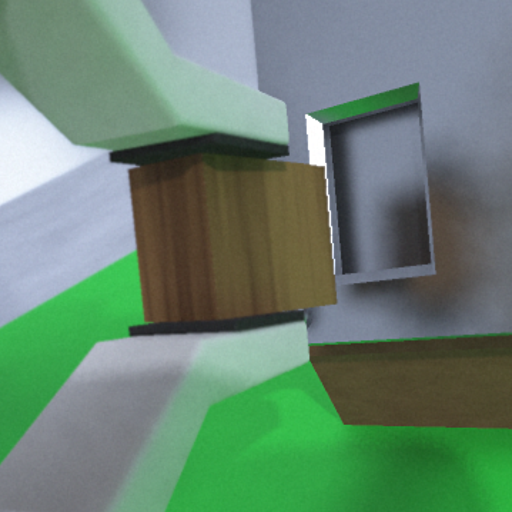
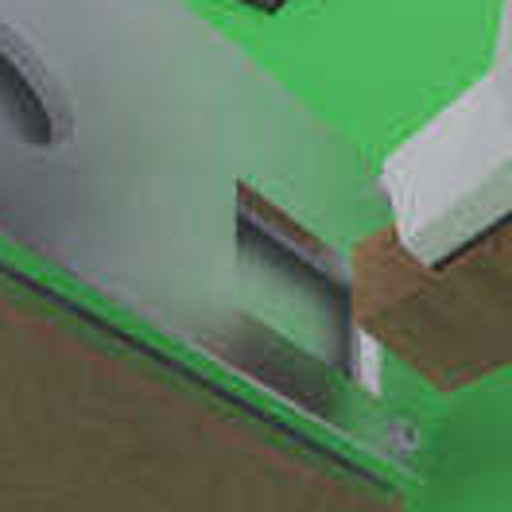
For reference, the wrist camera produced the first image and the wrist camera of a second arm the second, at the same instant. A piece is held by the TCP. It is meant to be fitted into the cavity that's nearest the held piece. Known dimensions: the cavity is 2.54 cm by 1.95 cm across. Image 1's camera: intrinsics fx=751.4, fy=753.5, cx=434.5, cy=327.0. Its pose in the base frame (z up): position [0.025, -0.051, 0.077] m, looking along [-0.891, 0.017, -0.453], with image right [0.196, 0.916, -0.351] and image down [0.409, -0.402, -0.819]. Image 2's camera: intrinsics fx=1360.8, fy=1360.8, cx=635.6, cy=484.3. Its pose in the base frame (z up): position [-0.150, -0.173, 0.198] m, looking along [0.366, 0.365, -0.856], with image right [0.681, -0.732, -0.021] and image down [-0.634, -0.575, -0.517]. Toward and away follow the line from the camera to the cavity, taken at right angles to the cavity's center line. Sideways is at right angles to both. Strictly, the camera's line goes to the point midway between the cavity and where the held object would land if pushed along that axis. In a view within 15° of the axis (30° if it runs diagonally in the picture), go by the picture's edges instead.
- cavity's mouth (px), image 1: (367, 190)
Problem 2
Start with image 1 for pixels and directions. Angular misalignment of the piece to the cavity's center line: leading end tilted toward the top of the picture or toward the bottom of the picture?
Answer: up
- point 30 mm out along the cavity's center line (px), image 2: (474, 194)
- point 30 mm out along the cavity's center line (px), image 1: (220, 171)
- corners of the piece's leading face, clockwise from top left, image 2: (351, 244), (439, 319), (445, 395), (353, 324)
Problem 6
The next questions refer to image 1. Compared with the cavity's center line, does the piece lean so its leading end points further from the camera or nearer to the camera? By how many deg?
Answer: further, 1°
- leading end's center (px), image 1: (294, 239)
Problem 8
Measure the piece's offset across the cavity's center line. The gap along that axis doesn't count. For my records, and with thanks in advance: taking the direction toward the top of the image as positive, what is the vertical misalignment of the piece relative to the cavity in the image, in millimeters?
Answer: -8.5 mm
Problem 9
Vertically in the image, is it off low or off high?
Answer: Low
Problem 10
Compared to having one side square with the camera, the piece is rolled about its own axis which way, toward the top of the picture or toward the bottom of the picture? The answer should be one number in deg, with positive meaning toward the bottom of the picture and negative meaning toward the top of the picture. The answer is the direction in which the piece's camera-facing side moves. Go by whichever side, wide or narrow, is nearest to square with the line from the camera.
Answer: -4
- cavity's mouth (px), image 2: (309, 289)
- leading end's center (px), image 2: (399, 321)
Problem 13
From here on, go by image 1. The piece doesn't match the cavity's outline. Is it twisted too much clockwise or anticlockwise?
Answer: clockwise
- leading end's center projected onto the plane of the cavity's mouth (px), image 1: (338, 241)
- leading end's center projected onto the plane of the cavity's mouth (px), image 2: (345, 351)
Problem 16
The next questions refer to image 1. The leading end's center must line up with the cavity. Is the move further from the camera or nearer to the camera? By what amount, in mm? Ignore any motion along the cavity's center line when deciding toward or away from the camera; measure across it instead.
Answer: nearer, 5.5 mm
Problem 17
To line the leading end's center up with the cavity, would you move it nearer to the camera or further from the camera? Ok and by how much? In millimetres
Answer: nearer, 5.5 mm
